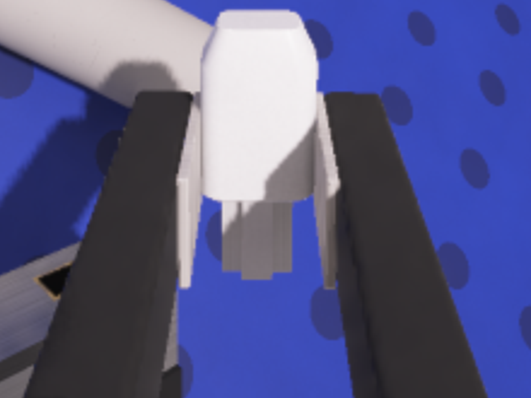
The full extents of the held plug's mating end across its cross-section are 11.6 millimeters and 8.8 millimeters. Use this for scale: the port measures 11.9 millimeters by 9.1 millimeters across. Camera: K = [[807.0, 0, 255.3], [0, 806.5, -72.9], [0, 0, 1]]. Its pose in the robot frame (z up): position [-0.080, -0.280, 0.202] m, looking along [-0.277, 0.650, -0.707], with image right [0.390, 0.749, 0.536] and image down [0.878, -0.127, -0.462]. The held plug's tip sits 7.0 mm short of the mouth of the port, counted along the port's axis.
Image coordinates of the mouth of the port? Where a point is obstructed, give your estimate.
(76, 274)

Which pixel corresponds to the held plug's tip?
(257, 261)

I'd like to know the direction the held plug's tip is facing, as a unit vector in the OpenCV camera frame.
[-0.01, 0.98, 0.20]

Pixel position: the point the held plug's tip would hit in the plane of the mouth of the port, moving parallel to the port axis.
(256, 297)

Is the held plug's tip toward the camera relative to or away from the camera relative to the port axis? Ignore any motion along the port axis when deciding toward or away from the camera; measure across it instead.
toward

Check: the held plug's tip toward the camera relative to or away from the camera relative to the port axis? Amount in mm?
10.0 mm toward

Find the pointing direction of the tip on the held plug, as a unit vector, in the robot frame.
[0.80, 0.00, -0.60]

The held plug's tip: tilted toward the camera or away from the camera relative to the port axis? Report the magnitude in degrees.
0 deg

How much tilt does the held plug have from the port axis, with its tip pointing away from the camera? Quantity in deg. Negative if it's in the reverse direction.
0

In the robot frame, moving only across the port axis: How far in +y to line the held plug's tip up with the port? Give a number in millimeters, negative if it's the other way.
-20.5

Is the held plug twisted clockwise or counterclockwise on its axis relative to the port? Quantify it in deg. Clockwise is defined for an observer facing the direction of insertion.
42 deg clockwise

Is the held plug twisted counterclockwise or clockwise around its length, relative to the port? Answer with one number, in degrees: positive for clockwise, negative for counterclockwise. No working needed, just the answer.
42

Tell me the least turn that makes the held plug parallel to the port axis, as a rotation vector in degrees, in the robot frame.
[0, 0, 0]

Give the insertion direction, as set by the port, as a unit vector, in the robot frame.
[0.80, 0.00, -0.60]
